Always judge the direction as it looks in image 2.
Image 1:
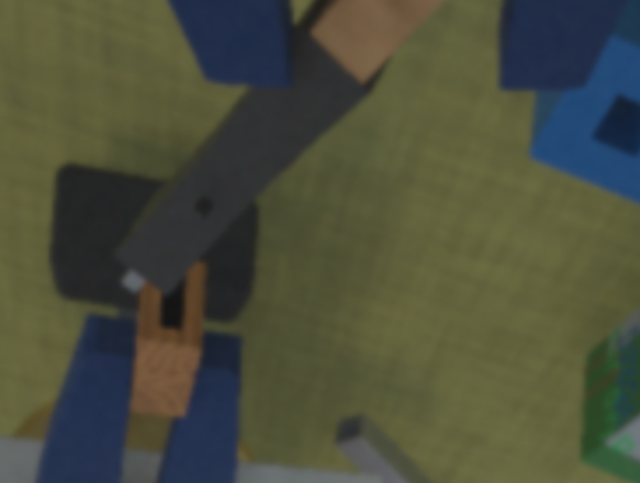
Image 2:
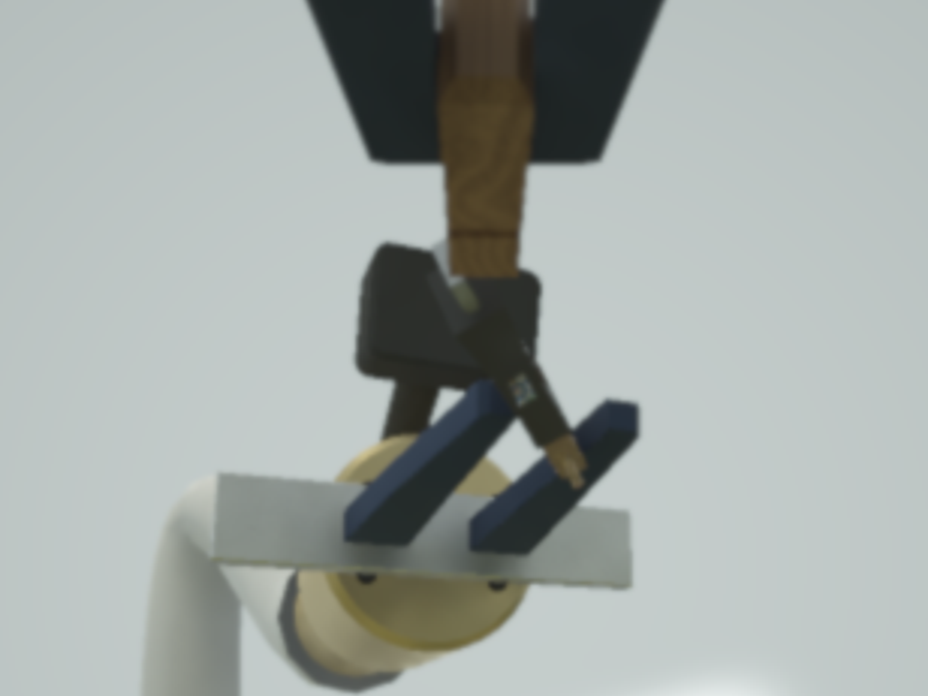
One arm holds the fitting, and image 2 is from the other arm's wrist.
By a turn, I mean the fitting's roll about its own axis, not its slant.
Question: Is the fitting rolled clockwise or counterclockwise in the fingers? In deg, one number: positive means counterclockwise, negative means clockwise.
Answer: 24

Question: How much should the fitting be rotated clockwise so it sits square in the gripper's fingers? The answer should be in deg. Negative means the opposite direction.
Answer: 24
